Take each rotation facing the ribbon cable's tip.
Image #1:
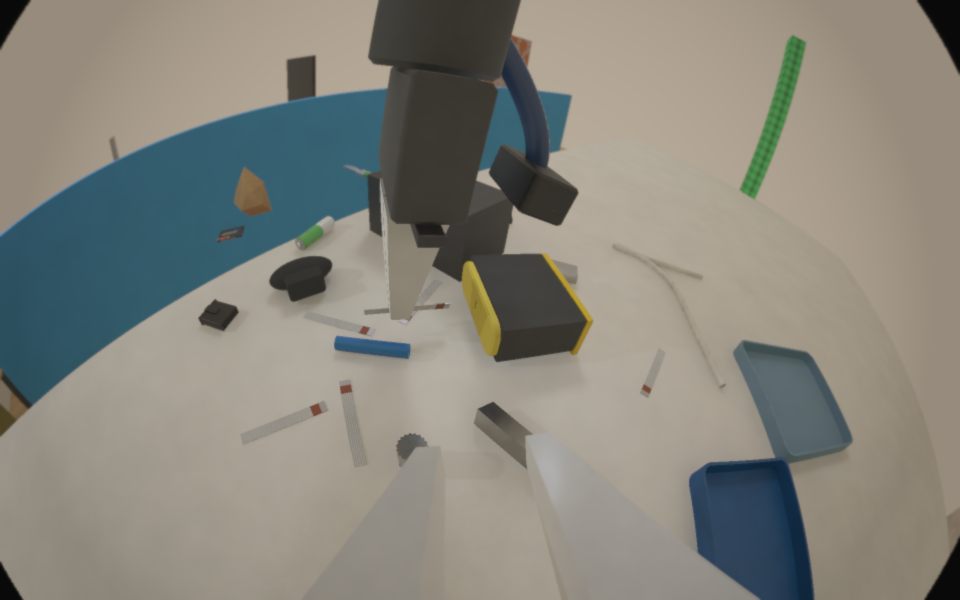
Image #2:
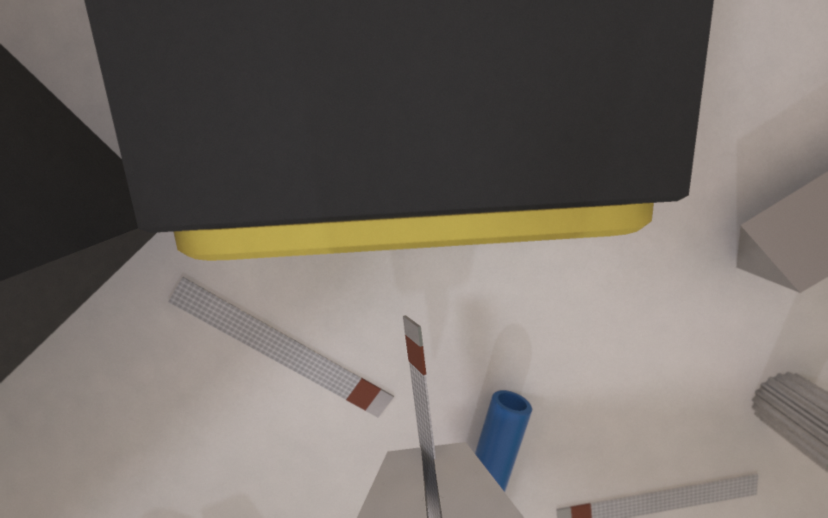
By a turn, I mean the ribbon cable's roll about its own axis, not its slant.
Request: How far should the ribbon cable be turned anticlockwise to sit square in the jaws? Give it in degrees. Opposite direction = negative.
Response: -21
